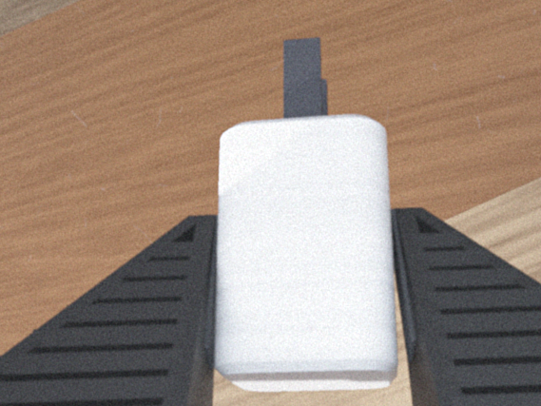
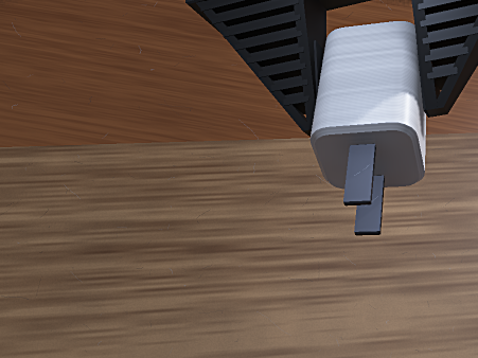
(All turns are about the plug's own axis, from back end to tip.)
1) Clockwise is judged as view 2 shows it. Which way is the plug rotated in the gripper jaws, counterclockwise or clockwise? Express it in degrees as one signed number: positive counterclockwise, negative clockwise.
-6
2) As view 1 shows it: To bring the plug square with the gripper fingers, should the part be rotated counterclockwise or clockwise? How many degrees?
6° clockwise
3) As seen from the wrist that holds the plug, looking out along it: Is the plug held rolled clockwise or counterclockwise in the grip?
counterclockwise
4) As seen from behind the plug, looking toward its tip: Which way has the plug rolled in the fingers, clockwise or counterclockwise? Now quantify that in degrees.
6° counterclockwise
